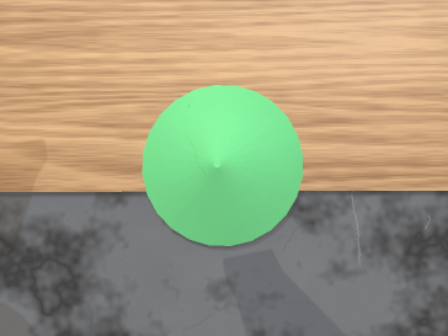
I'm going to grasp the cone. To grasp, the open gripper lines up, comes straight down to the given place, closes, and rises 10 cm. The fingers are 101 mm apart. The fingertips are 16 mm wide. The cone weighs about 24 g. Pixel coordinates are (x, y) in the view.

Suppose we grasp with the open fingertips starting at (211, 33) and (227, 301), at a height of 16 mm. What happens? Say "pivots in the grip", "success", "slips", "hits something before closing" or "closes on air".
slips
